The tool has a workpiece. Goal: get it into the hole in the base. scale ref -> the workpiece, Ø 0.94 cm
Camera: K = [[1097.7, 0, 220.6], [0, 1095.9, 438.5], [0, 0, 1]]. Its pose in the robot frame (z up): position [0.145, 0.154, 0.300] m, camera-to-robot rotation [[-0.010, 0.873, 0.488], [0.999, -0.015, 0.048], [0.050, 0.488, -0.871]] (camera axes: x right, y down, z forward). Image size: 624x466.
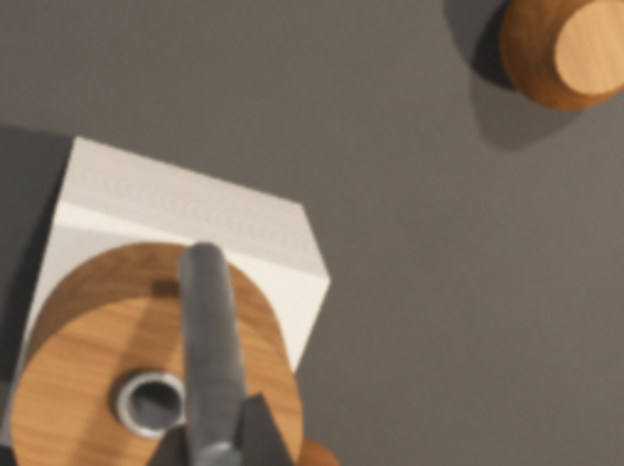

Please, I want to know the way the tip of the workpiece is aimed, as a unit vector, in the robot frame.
[0.00, 0.00, -1.00]

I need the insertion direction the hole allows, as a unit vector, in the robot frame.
[0.00, 0.00, -1.00]

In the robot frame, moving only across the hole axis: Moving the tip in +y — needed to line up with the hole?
no

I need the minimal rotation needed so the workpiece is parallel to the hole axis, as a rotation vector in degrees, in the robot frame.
[0, 0, 0]

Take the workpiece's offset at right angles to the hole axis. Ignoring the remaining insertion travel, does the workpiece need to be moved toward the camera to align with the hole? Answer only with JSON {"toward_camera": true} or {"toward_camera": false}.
{"toward_camera": false}

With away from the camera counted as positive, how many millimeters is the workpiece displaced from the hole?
-33 mm
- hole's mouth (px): (154, 407)
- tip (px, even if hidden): (202, 264)
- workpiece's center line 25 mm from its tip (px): (208, 315)
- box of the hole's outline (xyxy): [125, 381, 182, 432]
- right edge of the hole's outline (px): (182, 406)
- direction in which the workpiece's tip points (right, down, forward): [-0.05, -0.49, 0.87]
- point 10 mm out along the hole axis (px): (154, 430)
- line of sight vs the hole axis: 28°
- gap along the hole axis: 6 mm
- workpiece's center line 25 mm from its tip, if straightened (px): (208, 315)
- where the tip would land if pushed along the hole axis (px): (201, 252)
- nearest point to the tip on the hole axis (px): (154, 421)
